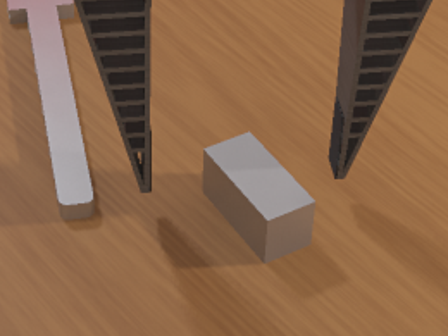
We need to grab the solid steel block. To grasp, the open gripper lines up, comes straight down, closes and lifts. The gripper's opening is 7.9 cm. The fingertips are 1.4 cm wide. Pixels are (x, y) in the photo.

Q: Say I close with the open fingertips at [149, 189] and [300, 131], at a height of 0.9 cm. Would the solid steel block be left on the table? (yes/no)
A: no
